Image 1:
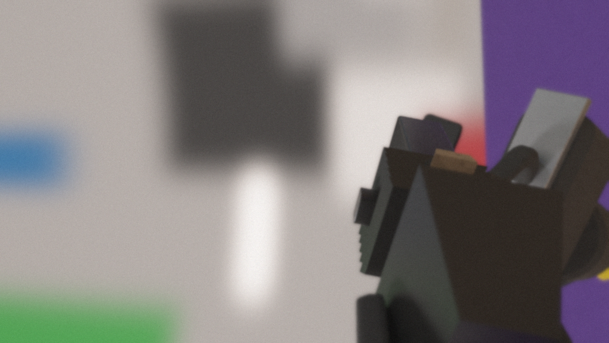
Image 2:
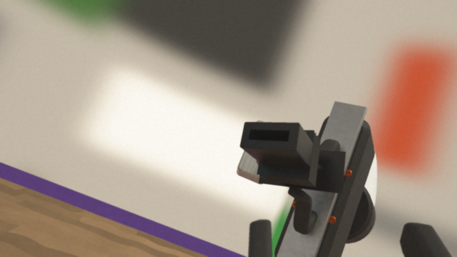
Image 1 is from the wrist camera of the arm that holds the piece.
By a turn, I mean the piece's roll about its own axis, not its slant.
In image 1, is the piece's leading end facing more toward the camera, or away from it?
Away
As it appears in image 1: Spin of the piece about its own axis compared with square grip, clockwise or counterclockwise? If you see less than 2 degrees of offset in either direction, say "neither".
Clockwise
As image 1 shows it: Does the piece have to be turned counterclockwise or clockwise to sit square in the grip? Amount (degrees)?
13 degrees counterclockwise
